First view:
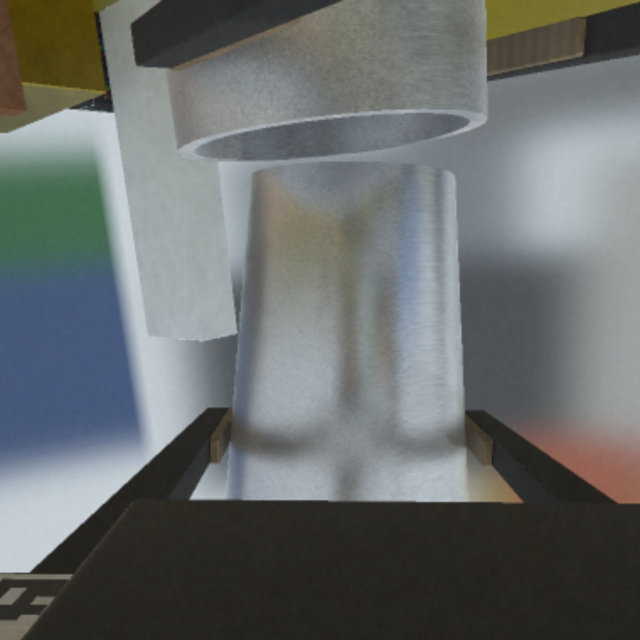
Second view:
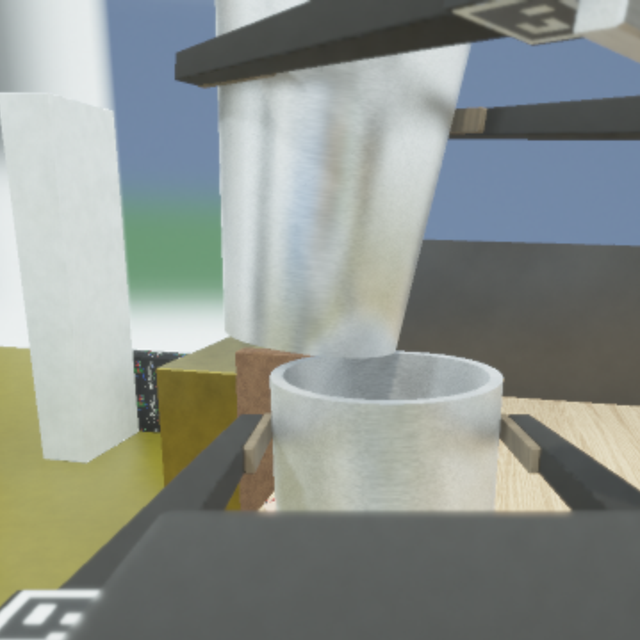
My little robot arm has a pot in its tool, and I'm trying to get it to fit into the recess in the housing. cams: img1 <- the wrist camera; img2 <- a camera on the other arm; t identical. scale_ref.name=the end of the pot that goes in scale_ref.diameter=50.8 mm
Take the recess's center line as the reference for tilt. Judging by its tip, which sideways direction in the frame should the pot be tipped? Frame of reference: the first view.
Left
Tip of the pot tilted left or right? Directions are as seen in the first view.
Right
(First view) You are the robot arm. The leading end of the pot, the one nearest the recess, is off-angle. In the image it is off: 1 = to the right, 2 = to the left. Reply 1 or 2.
1
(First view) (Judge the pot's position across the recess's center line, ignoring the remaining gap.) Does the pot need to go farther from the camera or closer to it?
Closer to the camera, by 29.0 mm.
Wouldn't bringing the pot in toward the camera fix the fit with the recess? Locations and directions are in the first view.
Yes
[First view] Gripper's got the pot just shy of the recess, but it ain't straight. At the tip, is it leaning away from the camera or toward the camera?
Away
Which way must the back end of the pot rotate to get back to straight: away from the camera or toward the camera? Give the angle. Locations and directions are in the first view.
Away from the camera, 4°
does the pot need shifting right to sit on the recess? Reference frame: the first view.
no
